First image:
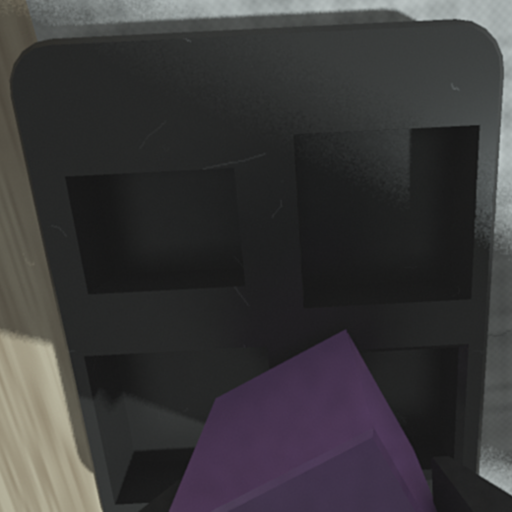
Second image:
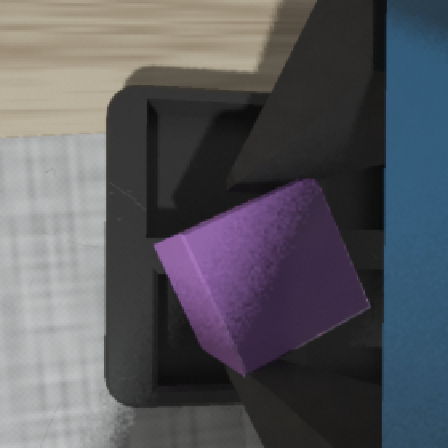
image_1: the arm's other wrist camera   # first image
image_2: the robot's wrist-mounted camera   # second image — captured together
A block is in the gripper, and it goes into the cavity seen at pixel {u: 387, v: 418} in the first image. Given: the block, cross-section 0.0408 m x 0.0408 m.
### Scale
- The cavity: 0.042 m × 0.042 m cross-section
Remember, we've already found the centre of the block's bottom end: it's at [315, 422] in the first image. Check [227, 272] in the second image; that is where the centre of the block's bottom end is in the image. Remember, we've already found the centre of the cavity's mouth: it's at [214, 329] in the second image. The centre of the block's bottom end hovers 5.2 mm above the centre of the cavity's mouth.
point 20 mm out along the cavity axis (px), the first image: [403, 469]
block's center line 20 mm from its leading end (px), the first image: [318, 470]
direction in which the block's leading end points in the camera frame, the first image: [-0.02, -0.15, 0.99]
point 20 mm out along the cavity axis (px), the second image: [224, 336]
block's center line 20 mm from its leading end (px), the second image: [245, 272]
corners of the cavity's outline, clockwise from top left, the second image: [158, 273], [269, 274], [268, 384], [157, 386]
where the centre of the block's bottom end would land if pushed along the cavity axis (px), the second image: [224, 272]
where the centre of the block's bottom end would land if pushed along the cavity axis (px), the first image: [315, 411]
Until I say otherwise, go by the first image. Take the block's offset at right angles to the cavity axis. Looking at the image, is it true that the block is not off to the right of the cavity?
Yes
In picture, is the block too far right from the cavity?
No
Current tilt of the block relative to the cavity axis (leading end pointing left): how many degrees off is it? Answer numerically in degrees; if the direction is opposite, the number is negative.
0.9
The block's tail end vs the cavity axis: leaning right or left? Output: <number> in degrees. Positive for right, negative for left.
0.9
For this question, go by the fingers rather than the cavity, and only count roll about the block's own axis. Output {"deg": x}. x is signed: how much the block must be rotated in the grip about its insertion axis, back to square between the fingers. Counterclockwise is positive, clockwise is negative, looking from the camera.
{"deg": -25.9}
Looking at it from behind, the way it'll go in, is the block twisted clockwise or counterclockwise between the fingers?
counterclockwise
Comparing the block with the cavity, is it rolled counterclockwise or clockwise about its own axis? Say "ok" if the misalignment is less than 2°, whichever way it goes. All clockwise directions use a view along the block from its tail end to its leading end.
counterclockwise
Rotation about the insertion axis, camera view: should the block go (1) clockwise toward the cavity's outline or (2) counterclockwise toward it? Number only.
1
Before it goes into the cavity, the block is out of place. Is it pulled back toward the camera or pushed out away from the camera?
Pulled back
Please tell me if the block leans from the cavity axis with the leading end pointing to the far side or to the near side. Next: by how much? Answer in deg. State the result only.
6.1° to the far side
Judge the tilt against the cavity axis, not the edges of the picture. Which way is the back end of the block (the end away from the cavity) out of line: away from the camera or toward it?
Toward it
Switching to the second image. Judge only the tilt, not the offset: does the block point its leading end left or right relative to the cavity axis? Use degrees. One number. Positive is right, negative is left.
-6.2
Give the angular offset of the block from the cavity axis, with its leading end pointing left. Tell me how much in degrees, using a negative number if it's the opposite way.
6.2
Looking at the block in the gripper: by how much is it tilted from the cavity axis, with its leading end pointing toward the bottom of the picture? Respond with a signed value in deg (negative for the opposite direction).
-0.2
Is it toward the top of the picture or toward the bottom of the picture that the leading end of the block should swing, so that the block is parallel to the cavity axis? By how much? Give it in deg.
0.2° down
